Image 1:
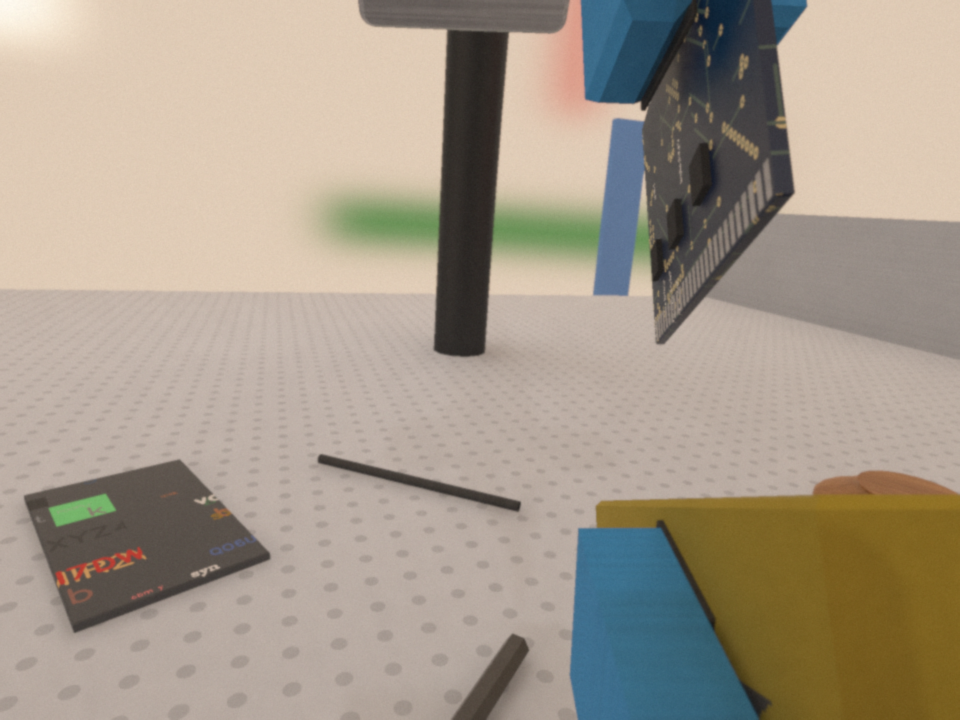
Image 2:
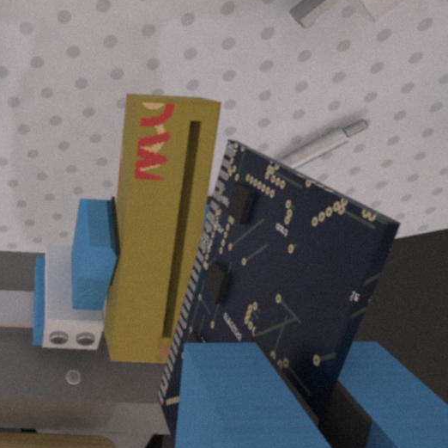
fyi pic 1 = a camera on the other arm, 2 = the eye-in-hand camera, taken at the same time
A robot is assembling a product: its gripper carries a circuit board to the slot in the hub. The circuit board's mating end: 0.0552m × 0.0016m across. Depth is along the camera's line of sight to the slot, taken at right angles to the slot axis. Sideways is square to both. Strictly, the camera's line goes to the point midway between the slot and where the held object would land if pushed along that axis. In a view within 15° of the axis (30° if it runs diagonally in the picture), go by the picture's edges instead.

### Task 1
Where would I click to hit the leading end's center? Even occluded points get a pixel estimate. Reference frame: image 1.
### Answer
(701, 296)
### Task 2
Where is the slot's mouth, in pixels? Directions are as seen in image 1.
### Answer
(761, 499)
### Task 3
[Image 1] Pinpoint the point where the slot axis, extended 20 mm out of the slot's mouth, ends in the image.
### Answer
(743, 338)
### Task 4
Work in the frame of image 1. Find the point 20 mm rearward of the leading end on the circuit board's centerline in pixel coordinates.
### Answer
(689, 158)
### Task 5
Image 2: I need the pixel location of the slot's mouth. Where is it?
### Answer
(180, 236)
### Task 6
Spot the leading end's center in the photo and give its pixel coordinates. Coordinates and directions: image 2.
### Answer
(193, 278)
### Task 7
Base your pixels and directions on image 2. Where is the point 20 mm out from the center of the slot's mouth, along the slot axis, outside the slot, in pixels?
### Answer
(207, 269)
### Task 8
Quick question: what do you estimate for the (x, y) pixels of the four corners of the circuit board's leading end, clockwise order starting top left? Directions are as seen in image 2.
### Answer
(226, 143), (235, 144), (165, 393), (157, 392)
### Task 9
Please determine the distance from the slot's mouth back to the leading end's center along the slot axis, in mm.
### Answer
26
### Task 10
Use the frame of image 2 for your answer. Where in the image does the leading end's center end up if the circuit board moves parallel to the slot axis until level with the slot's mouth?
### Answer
(161, 233)
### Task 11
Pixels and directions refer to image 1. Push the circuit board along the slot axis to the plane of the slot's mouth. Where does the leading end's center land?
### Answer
(720, 499)
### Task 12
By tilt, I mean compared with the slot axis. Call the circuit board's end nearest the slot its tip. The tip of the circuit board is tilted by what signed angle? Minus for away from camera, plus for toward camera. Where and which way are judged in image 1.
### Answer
-2°
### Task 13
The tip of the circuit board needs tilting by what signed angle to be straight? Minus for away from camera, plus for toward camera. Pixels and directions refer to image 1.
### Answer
+2°
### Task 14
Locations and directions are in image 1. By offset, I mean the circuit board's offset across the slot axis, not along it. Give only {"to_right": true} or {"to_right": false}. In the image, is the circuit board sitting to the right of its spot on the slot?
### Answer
{"to_right": false}
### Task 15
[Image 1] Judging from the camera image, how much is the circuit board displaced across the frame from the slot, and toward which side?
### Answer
4 mm toward the left
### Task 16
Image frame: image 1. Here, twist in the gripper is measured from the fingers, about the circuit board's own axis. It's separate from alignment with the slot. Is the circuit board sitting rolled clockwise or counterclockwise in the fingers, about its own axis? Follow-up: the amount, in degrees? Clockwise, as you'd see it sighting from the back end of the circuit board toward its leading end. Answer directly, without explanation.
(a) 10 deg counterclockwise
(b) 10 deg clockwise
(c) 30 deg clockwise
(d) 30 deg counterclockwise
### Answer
b
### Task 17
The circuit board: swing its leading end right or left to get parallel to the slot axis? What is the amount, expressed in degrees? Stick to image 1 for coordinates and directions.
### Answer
1 deg right
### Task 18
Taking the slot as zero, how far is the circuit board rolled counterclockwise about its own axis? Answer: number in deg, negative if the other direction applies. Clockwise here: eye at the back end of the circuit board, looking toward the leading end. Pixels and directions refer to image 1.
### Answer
-6
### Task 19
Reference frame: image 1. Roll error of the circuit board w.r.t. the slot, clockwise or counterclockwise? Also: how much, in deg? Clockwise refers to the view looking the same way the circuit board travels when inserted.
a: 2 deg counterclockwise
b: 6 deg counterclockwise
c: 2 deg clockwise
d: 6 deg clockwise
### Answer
d
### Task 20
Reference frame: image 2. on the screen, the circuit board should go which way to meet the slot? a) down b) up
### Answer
a
